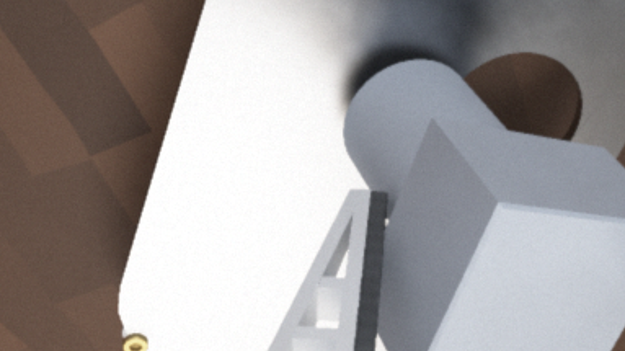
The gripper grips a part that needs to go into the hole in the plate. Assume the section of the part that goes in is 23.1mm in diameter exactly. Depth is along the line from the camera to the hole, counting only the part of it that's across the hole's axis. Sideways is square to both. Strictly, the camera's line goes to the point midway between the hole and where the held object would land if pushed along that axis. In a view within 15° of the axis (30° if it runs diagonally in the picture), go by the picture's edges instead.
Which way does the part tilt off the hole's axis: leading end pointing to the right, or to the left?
Left
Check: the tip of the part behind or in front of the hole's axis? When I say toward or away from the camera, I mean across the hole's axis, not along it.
In front
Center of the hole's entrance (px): (512, 118)
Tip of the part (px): (408, 122)
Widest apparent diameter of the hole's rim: 148 px
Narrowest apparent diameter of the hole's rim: 119 px
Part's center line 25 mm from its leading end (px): (468, 204)
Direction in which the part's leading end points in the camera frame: [-0.38, -0.58, 0.72]
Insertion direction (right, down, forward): [-0.22, -0.61, 0.76]
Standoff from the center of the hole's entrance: 3.0 mm
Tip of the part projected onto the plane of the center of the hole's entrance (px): (404, 113)
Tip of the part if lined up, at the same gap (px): (517, 127)
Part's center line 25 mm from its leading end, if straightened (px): (442, 209)
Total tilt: 10 deg
